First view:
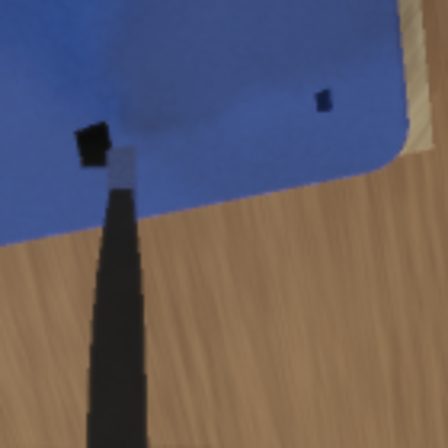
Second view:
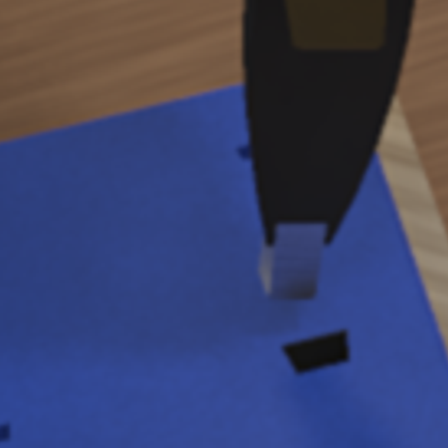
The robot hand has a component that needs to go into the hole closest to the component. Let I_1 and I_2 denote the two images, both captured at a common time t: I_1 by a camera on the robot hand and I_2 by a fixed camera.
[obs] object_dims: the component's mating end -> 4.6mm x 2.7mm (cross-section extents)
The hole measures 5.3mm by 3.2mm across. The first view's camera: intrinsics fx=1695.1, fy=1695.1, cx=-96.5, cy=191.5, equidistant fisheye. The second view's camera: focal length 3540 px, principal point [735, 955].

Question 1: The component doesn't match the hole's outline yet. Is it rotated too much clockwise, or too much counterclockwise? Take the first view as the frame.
It's rotated too much clockwise.
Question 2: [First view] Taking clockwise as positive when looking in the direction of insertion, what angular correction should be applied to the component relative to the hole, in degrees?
-7°
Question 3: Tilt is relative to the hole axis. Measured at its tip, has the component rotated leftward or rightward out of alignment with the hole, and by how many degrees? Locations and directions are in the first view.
Rightward, 8°
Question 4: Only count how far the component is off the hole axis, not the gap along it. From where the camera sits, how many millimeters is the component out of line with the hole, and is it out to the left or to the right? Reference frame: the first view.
2.4 mm, to the right
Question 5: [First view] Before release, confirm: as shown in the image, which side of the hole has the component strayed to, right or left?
Right
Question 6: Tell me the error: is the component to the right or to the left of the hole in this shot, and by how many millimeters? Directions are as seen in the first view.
To the right, 2.4 millimeters
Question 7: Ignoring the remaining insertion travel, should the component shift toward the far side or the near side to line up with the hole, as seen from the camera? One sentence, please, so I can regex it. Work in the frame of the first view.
It should shift toward the far side.
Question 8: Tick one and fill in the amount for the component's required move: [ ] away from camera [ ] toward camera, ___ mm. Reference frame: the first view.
Away from camera, 1.0 mm
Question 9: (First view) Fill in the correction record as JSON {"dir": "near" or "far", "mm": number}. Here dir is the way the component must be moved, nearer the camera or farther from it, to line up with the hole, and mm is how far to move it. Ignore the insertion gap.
{"dir": "far", "mm": 1.0}
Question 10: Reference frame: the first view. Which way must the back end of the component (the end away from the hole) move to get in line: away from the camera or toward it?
Toward it
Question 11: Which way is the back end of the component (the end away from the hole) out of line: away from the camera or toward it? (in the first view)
Away from the camera
